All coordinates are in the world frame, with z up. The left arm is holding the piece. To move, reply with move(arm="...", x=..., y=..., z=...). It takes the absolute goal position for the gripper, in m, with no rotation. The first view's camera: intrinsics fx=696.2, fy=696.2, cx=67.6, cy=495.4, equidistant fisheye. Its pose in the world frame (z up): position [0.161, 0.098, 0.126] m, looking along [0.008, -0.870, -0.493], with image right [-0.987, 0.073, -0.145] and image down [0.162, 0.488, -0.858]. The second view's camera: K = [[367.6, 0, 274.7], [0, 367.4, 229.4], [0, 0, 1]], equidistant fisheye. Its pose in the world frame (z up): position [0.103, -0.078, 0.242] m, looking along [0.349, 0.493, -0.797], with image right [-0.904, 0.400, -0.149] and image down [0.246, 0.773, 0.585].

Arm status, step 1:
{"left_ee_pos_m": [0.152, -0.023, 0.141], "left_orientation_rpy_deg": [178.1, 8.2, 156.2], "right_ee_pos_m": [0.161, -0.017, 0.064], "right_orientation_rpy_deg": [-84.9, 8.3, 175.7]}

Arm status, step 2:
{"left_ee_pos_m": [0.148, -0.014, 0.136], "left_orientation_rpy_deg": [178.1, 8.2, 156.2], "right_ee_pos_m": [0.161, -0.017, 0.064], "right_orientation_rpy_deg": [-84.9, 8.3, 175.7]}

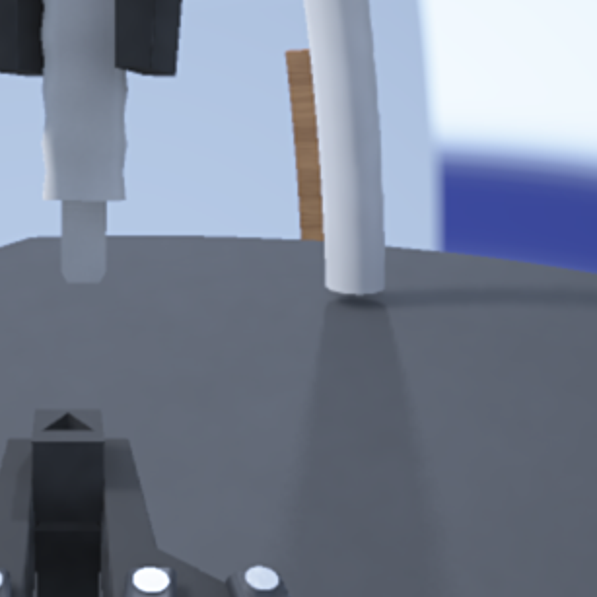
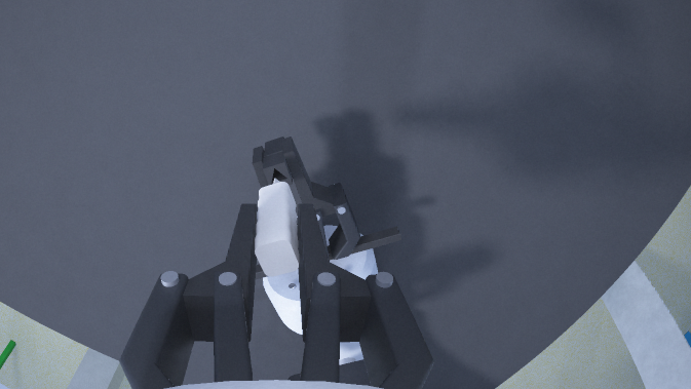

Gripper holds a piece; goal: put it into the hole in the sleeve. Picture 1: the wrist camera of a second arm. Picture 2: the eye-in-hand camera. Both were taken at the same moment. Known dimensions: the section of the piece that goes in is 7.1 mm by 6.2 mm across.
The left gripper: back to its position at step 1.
move(arm="left", x=0.152, y=-0.023, z=0.141)
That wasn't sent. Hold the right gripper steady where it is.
move(arm="right", x=0.161, y=-0.017, z=0.064)
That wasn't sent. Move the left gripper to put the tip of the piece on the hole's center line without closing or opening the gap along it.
move(arm="left", x=0.151, y=-0.007, z=0.136)
